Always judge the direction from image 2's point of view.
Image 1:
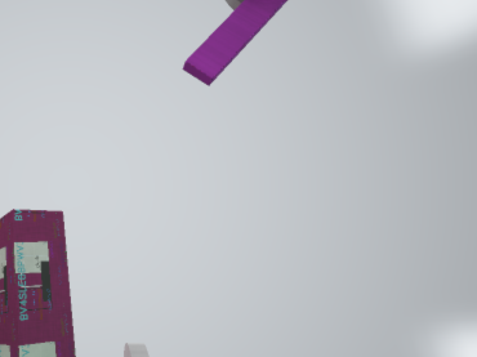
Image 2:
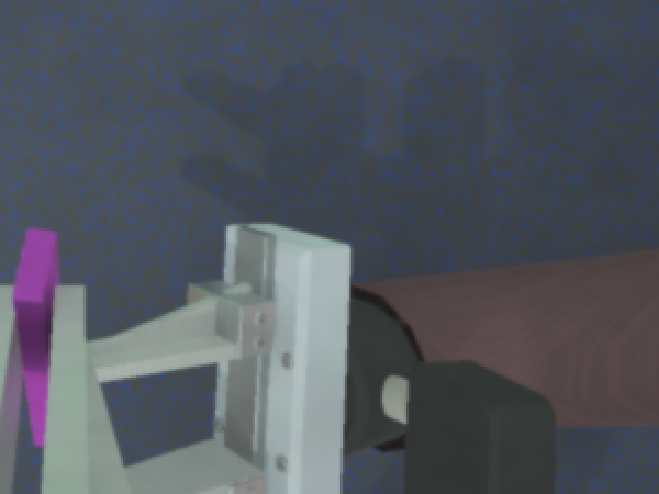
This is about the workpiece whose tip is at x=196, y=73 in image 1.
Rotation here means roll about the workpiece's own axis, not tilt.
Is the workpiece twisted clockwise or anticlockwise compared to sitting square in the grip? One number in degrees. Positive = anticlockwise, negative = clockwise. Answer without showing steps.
-8
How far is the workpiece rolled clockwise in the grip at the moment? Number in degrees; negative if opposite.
8
